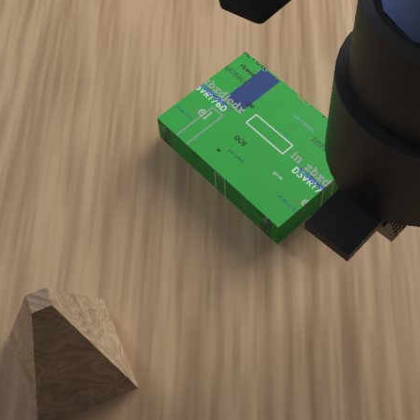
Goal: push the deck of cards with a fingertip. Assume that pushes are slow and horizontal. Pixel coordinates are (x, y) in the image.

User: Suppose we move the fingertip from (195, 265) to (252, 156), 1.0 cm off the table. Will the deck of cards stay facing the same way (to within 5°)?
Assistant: Yes.
